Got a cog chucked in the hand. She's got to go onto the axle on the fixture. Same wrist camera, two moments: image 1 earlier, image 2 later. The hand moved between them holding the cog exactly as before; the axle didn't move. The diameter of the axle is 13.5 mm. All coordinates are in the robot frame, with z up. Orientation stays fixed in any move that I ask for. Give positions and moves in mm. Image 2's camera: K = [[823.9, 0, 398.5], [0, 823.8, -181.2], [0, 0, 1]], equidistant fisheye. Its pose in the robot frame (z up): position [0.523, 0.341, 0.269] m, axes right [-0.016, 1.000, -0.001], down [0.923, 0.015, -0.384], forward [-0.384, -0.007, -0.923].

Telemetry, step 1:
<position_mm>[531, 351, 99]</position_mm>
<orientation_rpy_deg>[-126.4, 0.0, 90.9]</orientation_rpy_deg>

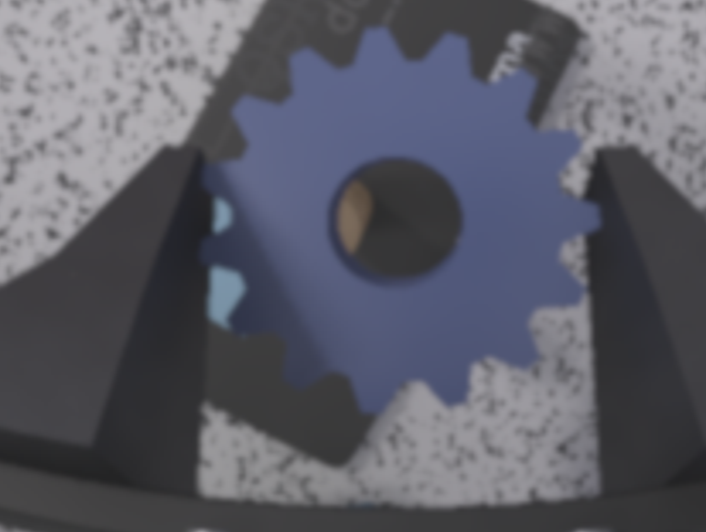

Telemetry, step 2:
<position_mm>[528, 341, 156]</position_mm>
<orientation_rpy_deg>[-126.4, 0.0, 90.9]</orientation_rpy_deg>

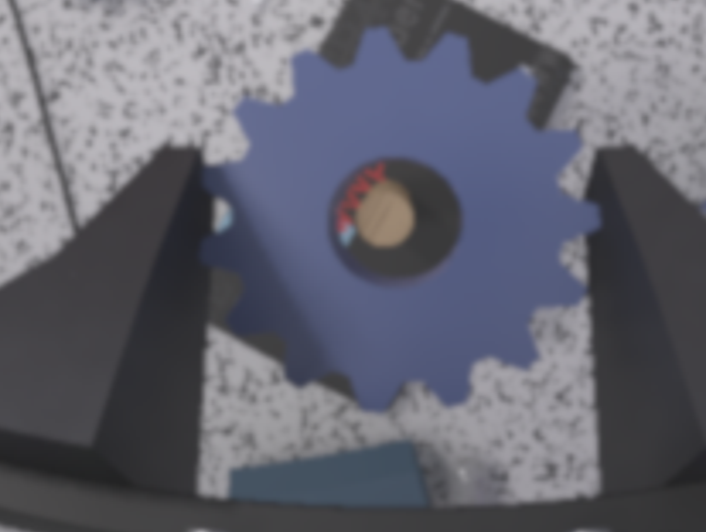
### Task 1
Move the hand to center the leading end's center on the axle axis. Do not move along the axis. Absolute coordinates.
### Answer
[536, 337, 156]

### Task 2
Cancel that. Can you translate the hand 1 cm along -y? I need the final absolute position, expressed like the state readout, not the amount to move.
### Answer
[528, 331, 156]

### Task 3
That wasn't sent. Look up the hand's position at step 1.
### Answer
[531, 351, 99]
